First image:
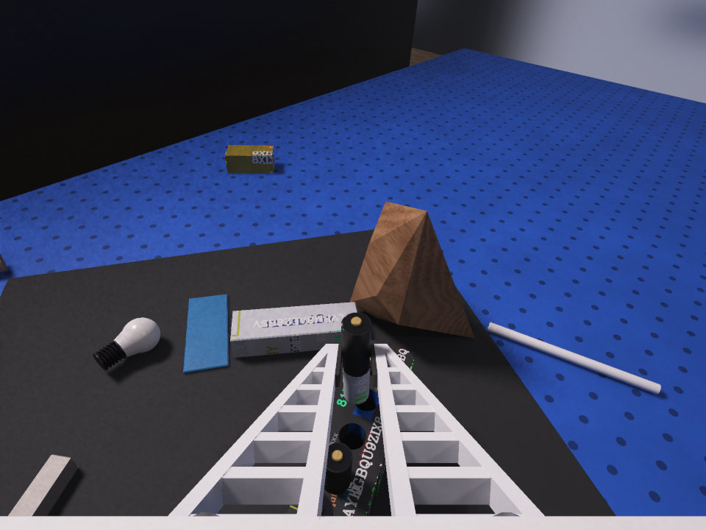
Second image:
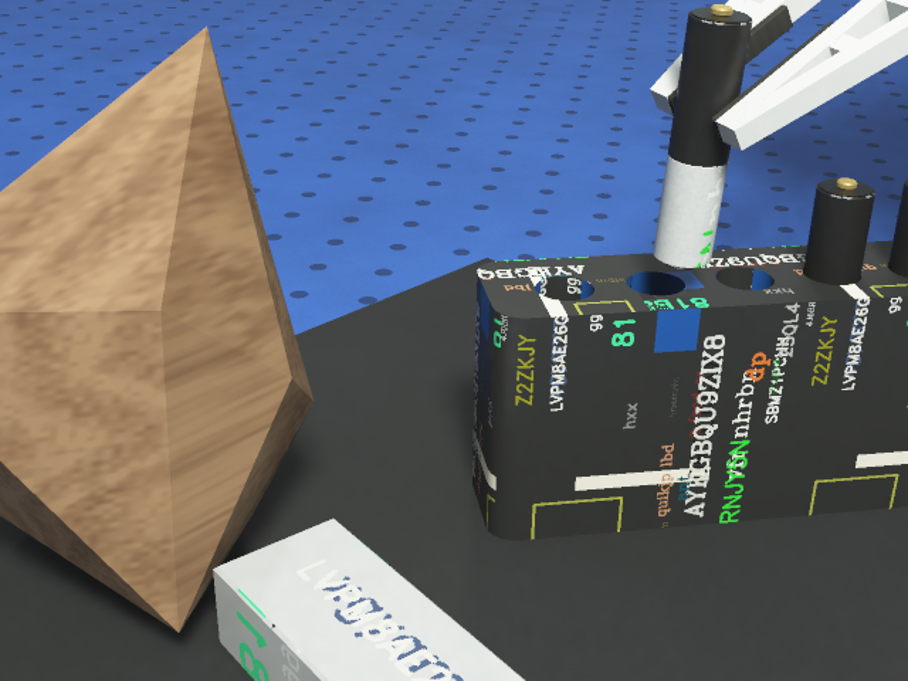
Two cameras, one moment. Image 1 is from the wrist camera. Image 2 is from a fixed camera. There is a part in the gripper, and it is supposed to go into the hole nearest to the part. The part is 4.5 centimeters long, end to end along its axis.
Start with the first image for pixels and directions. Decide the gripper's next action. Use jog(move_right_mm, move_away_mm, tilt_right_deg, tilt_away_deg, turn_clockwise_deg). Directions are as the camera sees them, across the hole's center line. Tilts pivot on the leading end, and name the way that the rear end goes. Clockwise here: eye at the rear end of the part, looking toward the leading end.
jog(4.5, 2.1, 3, 1, 0)
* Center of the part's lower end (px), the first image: (356, 393)
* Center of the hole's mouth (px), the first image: (366, 399)
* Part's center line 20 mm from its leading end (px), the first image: (356, 364)
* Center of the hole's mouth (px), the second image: (655, 283)
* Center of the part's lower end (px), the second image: (681, 257)
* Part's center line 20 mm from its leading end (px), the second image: (698, 153)
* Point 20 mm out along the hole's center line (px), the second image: (665, 181)
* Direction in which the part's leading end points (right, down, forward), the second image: [-0.06, 0.87, 0.49]
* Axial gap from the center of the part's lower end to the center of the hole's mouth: 6.8 mm
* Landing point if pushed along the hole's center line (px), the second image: (678, 291)
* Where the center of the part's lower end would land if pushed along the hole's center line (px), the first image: (355, 402)
